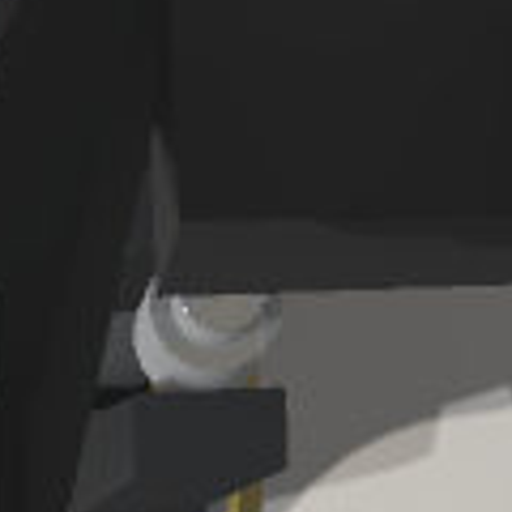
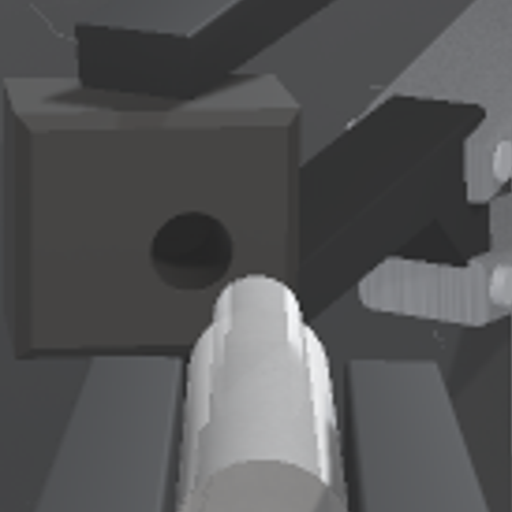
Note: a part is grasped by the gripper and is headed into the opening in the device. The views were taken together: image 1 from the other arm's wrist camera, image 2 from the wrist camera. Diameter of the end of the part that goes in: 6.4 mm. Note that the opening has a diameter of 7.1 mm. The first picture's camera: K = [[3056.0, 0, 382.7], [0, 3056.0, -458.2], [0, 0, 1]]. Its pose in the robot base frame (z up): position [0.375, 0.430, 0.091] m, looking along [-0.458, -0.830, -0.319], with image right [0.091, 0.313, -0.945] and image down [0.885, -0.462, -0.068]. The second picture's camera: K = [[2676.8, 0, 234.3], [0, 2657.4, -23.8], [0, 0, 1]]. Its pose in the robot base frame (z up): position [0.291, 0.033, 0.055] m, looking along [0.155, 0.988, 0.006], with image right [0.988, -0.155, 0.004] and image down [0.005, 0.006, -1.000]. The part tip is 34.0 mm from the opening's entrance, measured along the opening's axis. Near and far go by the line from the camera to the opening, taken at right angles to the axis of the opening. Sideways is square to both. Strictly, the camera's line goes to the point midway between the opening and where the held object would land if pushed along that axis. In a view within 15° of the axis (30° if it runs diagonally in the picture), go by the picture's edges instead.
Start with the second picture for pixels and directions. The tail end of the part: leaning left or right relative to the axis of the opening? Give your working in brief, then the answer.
Tip at (256, 315)
30 mm back along its center line: (261, 480)
If it were straight, that would be at (333, 453)
The difference has a component of 76.0 px left
At about 15.9 px/mm, that's 76.0 / 15.9 = 4.8 mm
Its tail end leans asin(4.8 / 30) = 9° that way, so its tip points right
Answer: left
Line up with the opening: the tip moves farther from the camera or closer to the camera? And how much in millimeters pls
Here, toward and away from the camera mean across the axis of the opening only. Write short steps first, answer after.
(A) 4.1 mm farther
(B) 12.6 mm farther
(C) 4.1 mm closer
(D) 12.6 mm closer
The second picture: tip at (256, 315), opening at (192, 252)
The first picture: tip at (224, 284), opening at (357, 134)
Let g be the gap along the axis, d the offset away from the second picture's camera, and s the offset to the right in the second picture
s ≈ 2.2 mm
In the second picture it looks 6.3 mm out along the axis: 0.3 g + 0.95 d - 0.02 s = 6.3
In the first picture it looks 13.1 mm out along the axis: 0.32 g - 0.01 d + 0.95 s = 13.1
Solving: g = 34.3 mm, d = -4.1 mm
Answer: A
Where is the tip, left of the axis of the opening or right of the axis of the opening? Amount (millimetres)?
2.2 mm right
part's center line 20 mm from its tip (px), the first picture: (211, 311)
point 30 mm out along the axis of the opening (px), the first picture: (297, 265)
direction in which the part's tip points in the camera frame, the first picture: [0.10, -0.33, -0.94]
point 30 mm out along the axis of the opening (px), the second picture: (246, 358)
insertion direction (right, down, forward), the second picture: [-0.15, -0.17, 0.97]
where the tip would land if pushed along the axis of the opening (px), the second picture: (194, 201)
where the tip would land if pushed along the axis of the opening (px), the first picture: (281, 138)
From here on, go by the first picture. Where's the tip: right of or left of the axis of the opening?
left
